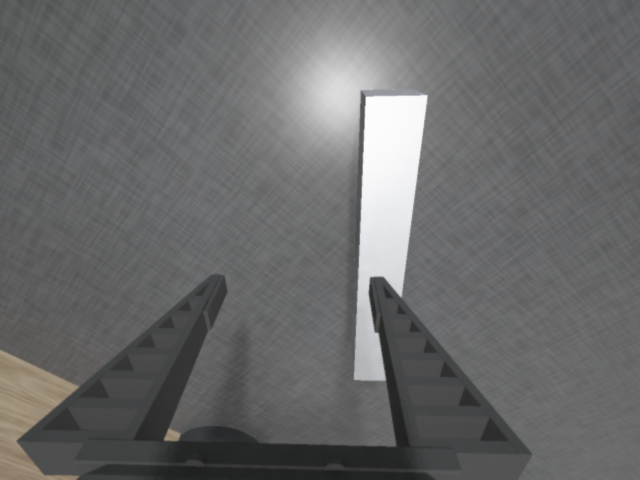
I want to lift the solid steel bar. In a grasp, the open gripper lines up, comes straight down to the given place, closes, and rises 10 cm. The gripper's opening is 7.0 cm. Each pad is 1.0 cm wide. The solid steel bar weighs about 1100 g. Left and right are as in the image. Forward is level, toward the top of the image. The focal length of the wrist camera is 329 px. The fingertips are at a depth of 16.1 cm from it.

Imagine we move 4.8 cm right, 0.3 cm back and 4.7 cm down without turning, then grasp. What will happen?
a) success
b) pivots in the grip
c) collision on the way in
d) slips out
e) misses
a

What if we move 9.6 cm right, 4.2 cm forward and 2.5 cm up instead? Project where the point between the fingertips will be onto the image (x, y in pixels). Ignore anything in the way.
(559, 236)

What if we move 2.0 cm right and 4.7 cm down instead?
(336, 238)

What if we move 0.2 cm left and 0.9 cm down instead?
(294, 273)

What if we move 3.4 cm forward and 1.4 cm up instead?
(291, 238)

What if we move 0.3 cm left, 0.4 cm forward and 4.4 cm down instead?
(297, 233)

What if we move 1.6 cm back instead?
(298, 309)
